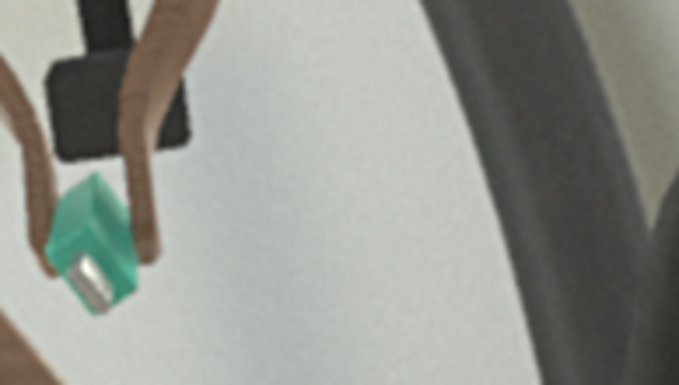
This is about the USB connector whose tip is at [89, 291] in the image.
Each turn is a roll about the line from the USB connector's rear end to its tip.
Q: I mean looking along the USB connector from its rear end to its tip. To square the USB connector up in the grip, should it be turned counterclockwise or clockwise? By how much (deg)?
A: Counterclockwise, 27°
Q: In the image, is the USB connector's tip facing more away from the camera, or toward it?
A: Toward
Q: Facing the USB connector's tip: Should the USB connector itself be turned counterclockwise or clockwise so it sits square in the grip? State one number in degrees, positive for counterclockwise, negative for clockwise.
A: -27
